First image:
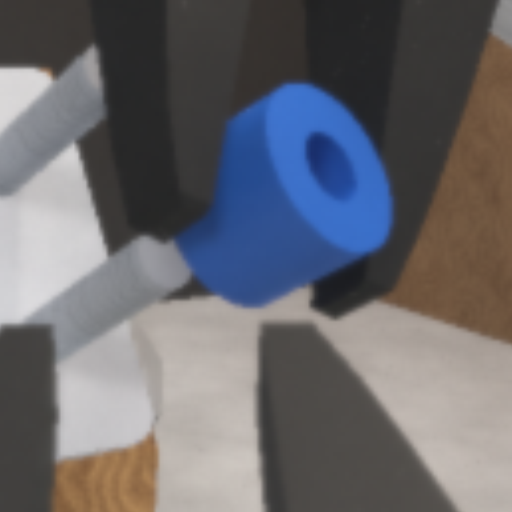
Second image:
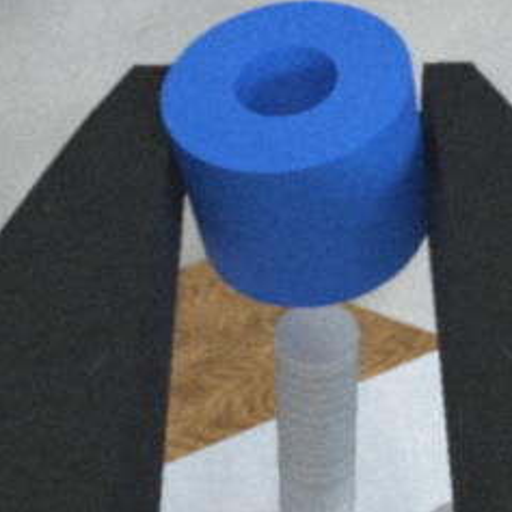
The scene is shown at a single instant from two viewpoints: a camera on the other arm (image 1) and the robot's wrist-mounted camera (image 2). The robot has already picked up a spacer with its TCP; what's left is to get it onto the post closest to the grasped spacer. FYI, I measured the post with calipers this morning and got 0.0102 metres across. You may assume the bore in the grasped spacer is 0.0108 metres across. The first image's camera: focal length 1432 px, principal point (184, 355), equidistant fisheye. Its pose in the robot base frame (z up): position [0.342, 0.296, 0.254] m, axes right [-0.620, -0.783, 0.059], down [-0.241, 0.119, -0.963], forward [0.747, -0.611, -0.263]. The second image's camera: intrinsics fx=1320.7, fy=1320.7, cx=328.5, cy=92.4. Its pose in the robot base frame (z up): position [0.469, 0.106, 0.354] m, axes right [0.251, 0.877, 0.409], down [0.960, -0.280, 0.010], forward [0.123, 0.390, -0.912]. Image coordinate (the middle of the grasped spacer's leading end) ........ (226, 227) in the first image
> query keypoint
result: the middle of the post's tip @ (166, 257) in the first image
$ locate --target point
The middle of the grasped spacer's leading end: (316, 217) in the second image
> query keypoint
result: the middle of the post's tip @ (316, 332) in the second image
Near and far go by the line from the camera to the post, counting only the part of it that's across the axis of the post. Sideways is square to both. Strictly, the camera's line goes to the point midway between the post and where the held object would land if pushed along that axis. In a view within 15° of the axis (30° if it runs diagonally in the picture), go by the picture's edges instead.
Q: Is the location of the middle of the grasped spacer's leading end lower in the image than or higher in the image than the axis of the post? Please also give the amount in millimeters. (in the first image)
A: Lower, 1.1 mm
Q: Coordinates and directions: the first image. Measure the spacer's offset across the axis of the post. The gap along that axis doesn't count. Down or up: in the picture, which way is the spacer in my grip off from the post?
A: down
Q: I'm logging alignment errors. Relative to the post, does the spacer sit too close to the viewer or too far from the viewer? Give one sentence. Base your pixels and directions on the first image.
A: It sits too close to the viewer.
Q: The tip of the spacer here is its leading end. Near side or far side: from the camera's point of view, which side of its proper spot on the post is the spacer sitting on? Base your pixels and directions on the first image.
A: Near side
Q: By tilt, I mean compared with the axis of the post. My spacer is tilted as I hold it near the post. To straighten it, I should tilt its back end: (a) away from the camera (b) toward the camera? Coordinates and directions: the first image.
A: b
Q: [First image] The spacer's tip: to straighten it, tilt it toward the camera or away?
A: Away, by 10°.
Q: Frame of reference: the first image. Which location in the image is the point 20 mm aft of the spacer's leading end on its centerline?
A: (325, 169)
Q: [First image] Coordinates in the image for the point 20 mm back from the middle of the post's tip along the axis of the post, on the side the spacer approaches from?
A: (240, 208)
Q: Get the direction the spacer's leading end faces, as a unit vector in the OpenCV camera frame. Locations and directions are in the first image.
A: [-0.68, 0.35, 0.65]
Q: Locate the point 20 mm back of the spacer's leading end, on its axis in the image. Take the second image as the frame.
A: (287, 88)
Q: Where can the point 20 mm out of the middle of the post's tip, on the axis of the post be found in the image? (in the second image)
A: (316, 205)
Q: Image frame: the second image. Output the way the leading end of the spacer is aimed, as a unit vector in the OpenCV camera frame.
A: [0.14, 0.73, 0.67]
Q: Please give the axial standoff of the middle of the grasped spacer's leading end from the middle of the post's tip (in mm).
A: 16.7 mm
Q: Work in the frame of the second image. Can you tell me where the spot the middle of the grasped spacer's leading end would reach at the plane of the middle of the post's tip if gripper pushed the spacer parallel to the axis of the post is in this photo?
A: (316, 322)
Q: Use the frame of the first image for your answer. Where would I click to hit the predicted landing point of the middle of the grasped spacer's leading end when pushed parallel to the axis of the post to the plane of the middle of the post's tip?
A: (164, 267)
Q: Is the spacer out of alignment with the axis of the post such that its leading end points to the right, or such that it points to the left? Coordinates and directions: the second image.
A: Right
